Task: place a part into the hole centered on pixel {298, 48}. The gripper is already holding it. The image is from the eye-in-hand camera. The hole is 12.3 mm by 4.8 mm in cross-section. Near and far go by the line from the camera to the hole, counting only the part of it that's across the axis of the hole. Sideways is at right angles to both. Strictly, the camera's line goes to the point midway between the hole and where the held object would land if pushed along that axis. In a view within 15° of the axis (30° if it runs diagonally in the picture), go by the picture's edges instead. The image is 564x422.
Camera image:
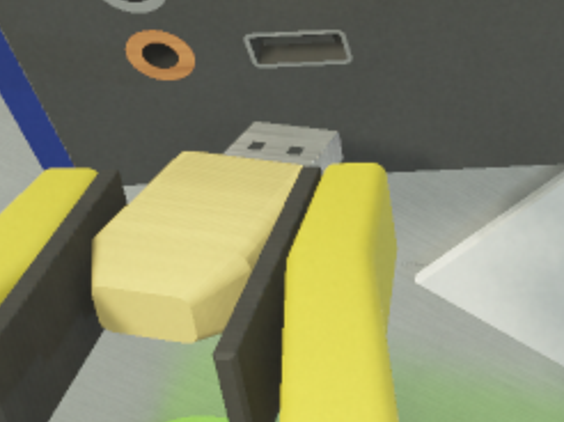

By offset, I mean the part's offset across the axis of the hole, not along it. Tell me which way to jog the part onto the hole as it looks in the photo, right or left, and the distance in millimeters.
Left, 3.6 millimeters
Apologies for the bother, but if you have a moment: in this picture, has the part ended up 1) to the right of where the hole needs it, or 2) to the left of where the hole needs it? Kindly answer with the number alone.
1
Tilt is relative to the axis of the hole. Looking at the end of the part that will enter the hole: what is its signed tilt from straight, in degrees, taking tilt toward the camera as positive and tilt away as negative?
-7°
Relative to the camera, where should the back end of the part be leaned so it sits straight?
Away from the camera
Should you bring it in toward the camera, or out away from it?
In toward the camera
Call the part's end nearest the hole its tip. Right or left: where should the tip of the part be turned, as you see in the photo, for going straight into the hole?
left
